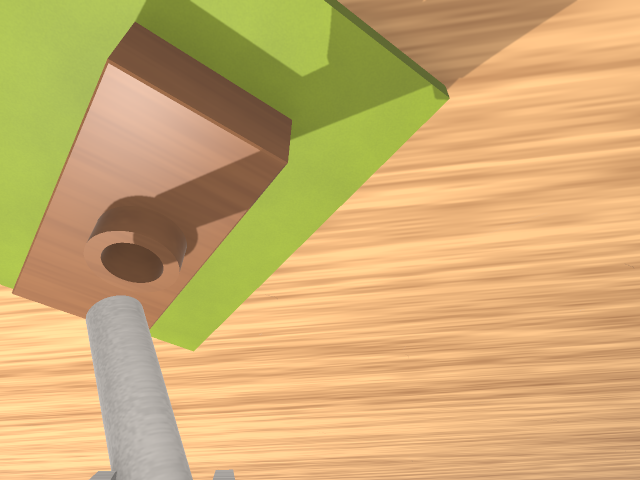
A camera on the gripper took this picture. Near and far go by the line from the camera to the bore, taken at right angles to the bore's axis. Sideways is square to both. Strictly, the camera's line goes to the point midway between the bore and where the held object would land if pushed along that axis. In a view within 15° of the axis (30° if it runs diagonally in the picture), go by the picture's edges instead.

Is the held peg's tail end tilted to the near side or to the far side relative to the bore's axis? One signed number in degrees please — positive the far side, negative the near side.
-17

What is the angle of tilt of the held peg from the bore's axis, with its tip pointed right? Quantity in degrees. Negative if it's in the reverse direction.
-22

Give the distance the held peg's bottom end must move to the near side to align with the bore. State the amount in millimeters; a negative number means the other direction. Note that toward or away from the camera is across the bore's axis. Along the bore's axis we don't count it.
0

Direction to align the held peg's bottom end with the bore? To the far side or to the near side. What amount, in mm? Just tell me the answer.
0 mm

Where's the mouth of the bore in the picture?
[132, 263]

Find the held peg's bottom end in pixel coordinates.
[114, 311]

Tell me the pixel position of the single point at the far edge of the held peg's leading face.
[110, 326]

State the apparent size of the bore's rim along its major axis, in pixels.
64 px

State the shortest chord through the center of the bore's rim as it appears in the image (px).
37 px

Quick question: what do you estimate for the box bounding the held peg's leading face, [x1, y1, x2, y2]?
[91, 295, 136, 326]

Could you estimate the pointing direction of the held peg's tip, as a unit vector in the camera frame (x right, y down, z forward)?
[-0.45, -0.60, 0.66]

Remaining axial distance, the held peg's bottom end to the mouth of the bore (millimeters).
21 mm

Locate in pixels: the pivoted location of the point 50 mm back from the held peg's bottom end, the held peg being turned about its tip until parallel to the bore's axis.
[52, 471]

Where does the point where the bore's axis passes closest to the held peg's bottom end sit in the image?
[114, 311]

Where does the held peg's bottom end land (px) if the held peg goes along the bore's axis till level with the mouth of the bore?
[132, 263]

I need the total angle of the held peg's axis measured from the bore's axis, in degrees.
28°
